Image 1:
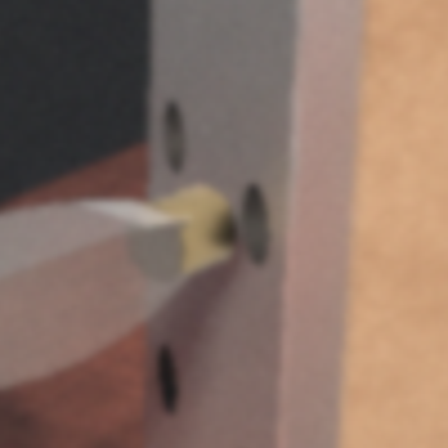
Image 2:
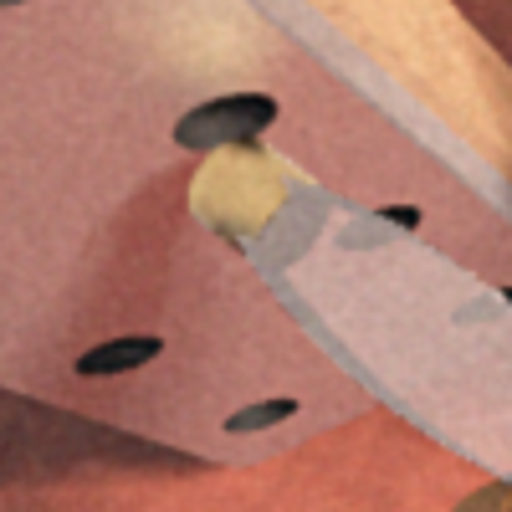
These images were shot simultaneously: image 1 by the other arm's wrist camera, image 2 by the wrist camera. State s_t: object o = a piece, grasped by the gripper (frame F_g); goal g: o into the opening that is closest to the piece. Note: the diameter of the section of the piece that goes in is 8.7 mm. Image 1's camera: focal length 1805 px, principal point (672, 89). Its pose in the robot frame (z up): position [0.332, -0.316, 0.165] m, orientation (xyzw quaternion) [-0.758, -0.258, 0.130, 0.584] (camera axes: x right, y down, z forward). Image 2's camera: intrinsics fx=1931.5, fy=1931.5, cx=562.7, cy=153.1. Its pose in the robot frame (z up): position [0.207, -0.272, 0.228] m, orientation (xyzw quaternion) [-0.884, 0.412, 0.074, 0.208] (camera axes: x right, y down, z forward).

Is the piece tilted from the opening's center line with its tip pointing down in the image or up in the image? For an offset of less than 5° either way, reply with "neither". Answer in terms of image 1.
up
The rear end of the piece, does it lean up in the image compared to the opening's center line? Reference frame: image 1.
no
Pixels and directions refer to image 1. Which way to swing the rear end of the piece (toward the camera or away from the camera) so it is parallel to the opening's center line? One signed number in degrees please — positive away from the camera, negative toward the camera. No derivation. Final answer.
28
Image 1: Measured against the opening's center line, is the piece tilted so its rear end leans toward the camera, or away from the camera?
toward
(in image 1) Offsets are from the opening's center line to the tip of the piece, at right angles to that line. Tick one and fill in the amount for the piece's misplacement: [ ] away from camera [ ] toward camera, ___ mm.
Away from camera, 1.3 mm
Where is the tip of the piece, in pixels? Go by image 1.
(208, 223)
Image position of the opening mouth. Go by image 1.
(255, 224)
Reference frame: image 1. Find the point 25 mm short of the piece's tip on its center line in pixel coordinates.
(32, 290)
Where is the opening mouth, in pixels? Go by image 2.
(226, 122)
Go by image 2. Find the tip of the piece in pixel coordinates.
(226, 177)
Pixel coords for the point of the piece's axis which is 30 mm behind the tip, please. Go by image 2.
(483, 377)
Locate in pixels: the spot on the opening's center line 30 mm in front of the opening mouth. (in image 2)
(330, 439)
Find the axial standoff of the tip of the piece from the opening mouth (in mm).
4.8 mm
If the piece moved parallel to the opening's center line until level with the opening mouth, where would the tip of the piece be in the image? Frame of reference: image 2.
(210, 129)
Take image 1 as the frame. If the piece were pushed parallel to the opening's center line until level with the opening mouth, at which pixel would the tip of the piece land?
(251, 219)
